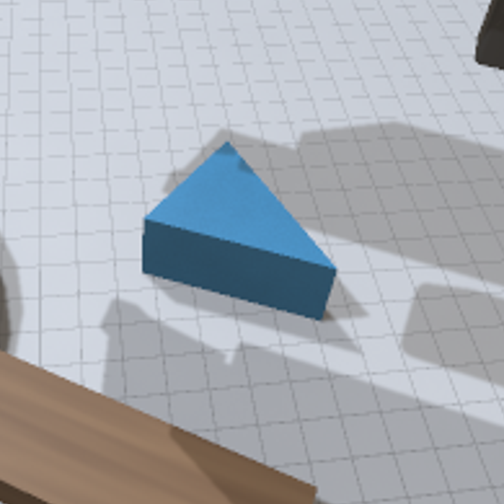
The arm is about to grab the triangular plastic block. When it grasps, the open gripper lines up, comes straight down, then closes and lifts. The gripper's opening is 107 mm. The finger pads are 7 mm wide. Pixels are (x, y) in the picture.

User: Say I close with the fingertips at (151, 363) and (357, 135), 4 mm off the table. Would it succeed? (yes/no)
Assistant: yes
